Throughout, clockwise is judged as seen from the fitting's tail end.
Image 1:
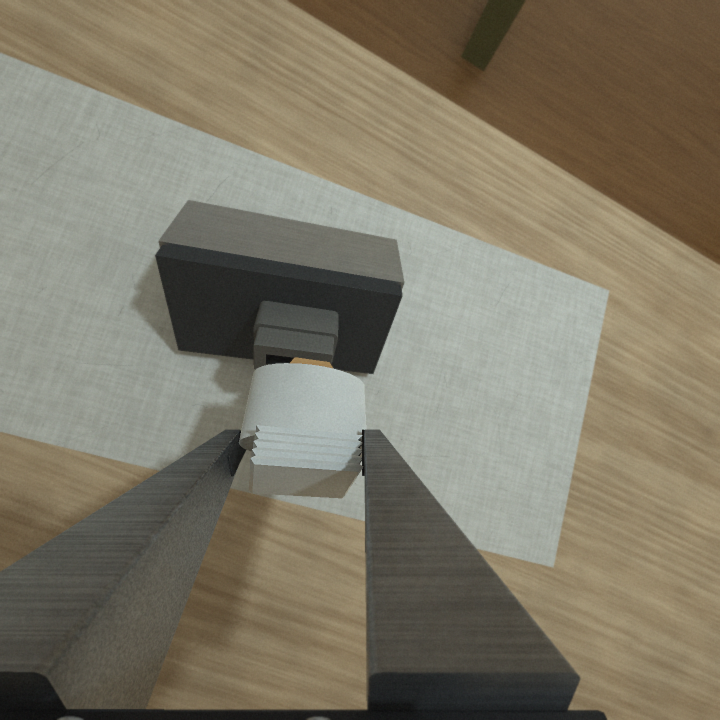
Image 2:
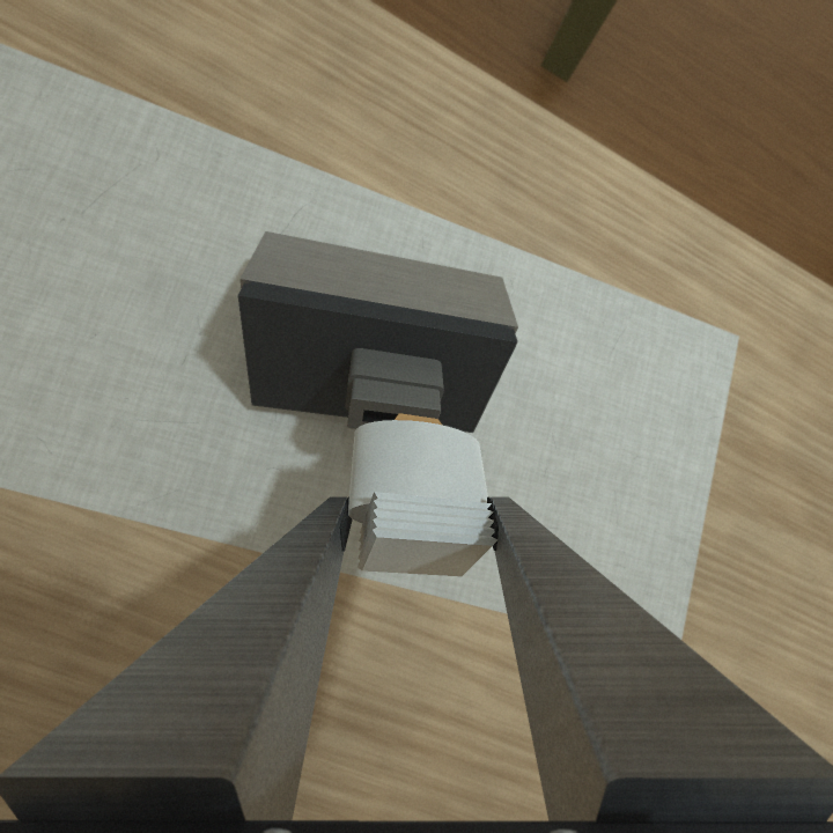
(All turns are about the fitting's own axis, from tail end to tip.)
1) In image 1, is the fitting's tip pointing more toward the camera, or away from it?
Away

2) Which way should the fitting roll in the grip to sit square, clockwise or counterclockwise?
Counterclockwise

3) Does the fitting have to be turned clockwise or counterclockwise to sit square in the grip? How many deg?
Counterclockwise, 15 degrees
